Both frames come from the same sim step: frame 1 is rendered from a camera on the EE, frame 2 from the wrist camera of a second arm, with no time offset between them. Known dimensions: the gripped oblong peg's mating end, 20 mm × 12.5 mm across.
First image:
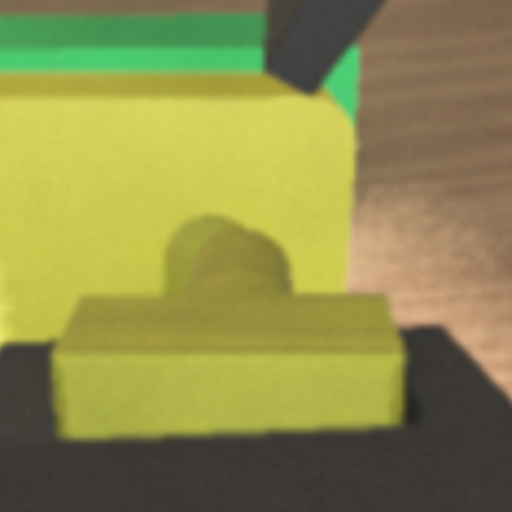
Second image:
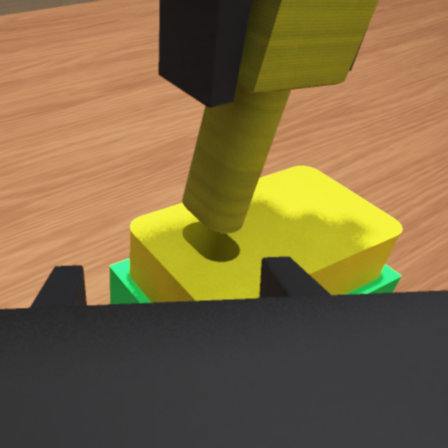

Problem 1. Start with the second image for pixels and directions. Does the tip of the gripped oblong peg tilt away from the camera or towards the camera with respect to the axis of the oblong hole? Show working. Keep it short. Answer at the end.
Tip at (211, 213)
50 mm back along its center line: (270, 16)
If it were straight, that would be at (243, 14)
The difference has a component of 2.6 px away from the camera
At about 1.35 px/mm, that's 2.6 / 1.35 = 1.9 mm
Its rear end leans asin(1.9 / 50) = 2° that way, so its tip points towards the camera
Final answer: towards
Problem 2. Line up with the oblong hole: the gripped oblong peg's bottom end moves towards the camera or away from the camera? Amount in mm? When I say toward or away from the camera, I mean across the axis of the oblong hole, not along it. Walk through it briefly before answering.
The second image: tip at (211, 213), oblong hole at (210, 241)
The first image: tip at (242, 303), oblong hole at (210, 286)
Let g be the gap along the axis, d the offset away from the second image's camera, and s the offset to the right in the second image
s ≈ -1.1 mm
In the second image it looks 7.7 mm out along the axis: 0.79 g + 0.61 d = 7.7
In the first image it looks 3.5 mm across the axis (right is positive): -0.8 d - 0.6 s = 3.5
Solving: g = 12.5 mm, d = -3.6 mm
Final answer: 3.6 mm away
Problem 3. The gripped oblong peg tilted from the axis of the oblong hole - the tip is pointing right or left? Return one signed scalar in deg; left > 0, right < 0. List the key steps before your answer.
Tip at (211, 213)
50 mm back along its center line: (270, 16)
If it were straight, that would be at (243, 14)
The difference has a component of 27.4 px right
At about 4.83 px/mm, that's 27.4 / 4.83 = 5.7 mm
Its rear end leans asin(5.7 / 50) = 7° that way, so its tip points left
Final answer: 7
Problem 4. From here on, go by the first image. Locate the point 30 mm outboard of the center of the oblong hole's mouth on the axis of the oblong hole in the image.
(226, 373)
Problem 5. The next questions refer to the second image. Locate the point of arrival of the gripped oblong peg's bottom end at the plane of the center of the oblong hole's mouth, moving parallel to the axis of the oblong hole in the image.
(205, 247)
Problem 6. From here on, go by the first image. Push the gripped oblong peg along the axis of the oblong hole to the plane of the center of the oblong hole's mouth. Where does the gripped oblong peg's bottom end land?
(234, 272)
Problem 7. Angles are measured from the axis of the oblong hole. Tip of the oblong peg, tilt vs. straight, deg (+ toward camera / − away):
-4°
